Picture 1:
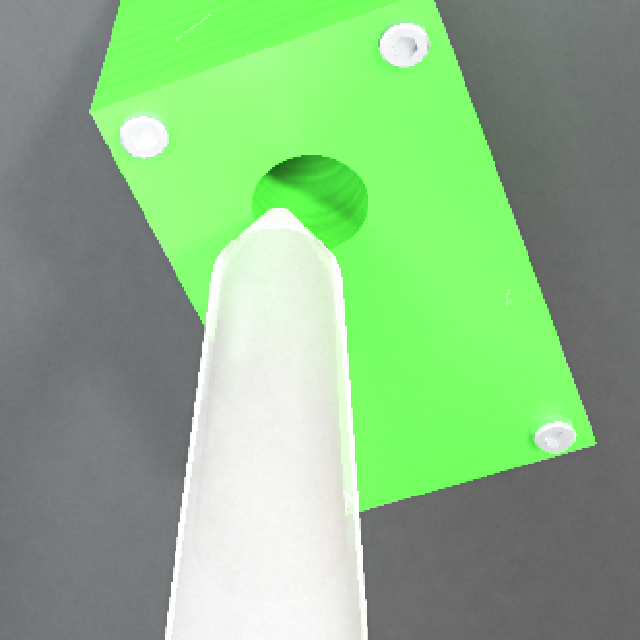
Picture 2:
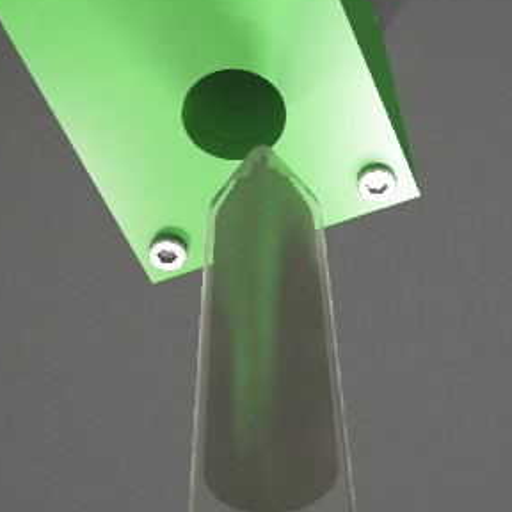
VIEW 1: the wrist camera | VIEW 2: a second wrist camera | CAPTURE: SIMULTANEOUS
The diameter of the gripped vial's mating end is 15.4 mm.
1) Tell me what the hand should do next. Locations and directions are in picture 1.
Swing the gripped vial's rear end 2° right and 4° farther from the camera, pivoting on its tip. Shift the gripped vial 4.3 mm right and 3.0 mm farther from the camera. Then guide it straight in.
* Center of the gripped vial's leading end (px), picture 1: (278, 220)
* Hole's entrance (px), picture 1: (310, 204)
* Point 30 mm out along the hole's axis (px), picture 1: (324, 365)
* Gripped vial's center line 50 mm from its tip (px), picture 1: (269, 542)
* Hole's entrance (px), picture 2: (234, 115)
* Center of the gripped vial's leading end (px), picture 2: (262, 155)
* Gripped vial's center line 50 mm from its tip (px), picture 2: (271, 471)
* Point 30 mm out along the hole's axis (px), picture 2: (220, 241)
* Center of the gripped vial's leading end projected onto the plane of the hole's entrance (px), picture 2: (263, 130)
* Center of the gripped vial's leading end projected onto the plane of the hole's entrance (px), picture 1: (277, 188)

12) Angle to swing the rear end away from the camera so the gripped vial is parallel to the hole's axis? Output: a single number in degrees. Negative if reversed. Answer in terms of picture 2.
-4

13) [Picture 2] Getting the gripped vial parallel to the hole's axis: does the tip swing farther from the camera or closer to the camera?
Farther
